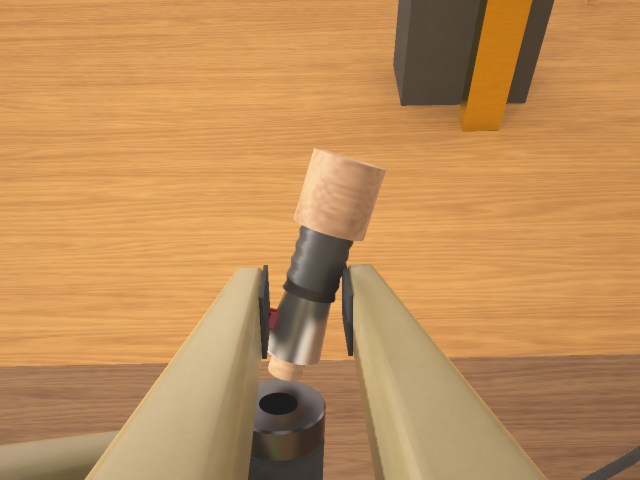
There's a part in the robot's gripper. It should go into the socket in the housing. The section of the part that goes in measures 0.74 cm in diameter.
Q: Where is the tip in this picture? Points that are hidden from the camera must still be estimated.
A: (284, 373)

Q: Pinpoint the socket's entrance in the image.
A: (278, 403)

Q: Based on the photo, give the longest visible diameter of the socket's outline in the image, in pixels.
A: 39 px

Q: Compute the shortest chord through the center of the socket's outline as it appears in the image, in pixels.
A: 22 px

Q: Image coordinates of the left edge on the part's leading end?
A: (267, 369)

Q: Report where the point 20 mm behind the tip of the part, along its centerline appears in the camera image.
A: (311, 286)

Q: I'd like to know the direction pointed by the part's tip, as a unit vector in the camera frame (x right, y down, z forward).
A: [-0.29, 0.94, 0.19]

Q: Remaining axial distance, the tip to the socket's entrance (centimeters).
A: 0.29 cm

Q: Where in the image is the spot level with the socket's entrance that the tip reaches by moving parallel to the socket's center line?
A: (284, 385)

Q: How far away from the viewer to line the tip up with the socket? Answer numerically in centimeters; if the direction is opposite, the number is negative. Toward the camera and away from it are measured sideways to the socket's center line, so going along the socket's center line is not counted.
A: -0.69

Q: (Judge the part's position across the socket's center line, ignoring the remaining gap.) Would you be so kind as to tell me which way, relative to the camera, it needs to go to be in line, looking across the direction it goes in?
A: Toward the camera

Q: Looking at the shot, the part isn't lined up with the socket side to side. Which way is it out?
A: Right

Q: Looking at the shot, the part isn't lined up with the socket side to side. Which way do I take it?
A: Left

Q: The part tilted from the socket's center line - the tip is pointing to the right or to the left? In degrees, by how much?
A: Left, 15°

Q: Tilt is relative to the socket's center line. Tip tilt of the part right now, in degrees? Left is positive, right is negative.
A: +15°

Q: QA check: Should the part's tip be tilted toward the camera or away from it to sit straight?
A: The tip should be tilted 6° away from the camera.

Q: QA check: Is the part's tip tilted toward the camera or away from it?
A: The tip is tilted 6° toward the camera.
